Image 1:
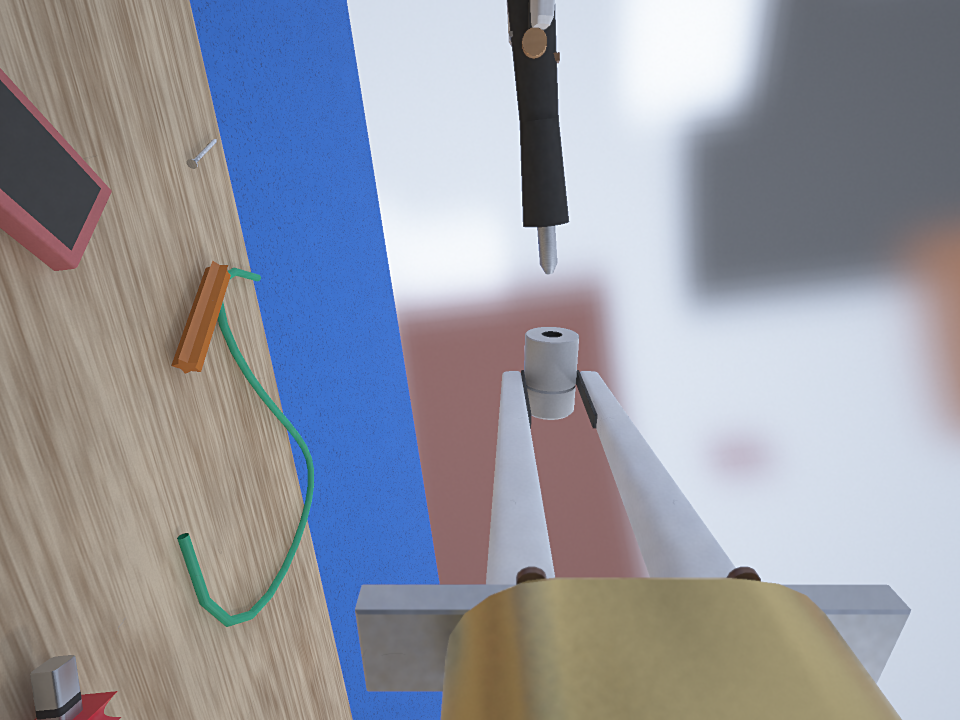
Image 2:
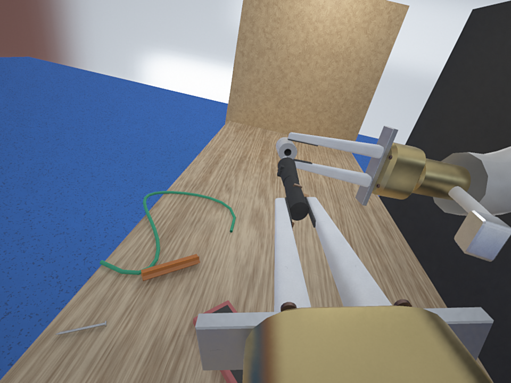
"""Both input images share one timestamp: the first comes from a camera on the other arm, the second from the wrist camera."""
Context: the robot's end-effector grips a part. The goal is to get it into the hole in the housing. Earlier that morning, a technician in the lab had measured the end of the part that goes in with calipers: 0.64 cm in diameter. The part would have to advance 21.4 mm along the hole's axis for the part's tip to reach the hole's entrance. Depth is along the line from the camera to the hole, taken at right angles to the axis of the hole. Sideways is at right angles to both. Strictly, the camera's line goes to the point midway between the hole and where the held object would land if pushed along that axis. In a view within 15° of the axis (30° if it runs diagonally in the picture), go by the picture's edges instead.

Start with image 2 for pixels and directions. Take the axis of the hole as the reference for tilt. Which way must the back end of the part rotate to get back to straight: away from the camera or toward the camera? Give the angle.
Toward the camera, 5.9°

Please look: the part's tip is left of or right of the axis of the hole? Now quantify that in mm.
5.3 mm left

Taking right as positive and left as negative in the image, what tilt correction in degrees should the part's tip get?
-3.4°

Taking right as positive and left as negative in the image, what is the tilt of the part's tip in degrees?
3.4°
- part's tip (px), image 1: (549, 273)
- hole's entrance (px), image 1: (552, 334)
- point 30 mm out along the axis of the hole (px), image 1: (556, 251)
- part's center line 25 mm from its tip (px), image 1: (544, 202)
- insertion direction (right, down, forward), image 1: [0.00, 0.94, 0.34]
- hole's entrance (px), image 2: (287, 152)
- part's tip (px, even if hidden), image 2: (284, 158)
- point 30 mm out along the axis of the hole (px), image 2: (291, 160)
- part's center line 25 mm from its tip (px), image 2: (287, 169)
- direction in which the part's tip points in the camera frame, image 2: [-0.02, -0.49, 0.87]
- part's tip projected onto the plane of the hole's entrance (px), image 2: (282, 152)
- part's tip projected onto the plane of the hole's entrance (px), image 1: (546, 329)

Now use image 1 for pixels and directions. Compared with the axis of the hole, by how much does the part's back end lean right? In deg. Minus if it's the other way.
-6.5

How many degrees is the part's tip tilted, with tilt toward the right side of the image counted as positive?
6.5°

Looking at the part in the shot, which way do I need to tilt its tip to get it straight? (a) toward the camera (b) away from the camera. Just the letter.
a
